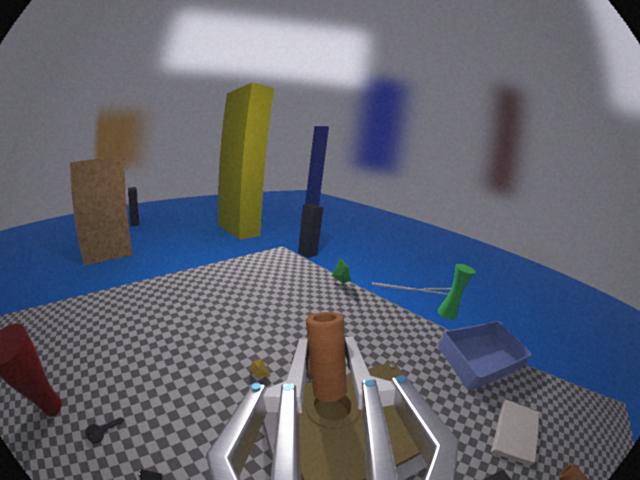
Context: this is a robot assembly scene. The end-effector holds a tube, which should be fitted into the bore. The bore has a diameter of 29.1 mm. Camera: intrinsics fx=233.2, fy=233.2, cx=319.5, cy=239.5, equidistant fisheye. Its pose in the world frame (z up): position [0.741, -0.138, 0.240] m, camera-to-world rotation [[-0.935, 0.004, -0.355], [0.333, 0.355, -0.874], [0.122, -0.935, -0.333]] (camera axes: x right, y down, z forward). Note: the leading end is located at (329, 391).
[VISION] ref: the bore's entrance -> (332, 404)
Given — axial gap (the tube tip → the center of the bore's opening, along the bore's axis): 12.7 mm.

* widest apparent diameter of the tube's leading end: 34 px
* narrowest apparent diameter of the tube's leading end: 19 px
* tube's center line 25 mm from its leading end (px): (328, 364)
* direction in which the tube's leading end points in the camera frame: [0.07, 1.00, 0.02]
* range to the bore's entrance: 19.2 cm
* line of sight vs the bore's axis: 31°
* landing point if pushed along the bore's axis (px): (327, 399)
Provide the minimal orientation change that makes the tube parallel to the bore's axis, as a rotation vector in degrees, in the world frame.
[-21, -4, 0]
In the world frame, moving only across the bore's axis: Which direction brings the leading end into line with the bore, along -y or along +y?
+y
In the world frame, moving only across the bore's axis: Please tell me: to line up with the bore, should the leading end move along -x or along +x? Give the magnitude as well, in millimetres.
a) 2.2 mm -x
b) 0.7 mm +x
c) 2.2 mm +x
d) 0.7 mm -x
a
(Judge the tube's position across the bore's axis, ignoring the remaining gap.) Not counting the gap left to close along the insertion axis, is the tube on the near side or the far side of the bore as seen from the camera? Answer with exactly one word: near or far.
far
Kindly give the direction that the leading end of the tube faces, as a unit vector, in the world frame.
[-0.07, 0.36, -0.93]
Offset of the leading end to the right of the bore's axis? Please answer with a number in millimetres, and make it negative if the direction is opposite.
-5.3
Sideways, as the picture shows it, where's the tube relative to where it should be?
Too far left
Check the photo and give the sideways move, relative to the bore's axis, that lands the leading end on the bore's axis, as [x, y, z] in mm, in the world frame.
[-2.2, 5.9, 0.0]
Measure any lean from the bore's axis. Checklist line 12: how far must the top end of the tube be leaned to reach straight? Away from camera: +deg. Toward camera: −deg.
-15°
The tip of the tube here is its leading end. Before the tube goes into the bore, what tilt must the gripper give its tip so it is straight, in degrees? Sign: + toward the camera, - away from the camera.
-15°
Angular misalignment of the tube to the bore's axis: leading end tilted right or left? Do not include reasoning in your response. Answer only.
right
